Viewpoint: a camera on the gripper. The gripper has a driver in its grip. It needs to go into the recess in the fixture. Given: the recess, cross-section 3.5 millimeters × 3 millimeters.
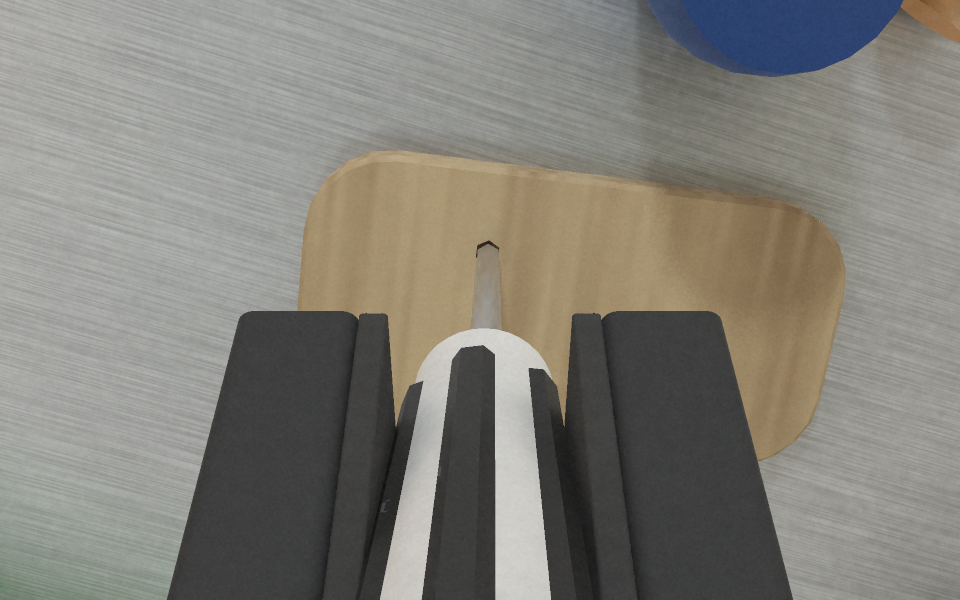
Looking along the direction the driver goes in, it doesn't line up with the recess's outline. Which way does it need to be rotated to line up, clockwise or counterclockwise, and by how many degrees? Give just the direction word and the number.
clockwise 7
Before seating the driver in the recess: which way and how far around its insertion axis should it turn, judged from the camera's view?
clockwise 7°
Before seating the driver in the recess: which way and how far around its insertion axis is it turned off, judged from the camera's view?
counterclockwise 7°
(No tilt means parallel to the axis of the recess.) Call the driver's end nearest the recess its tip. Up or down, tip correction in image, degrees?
Up 3°
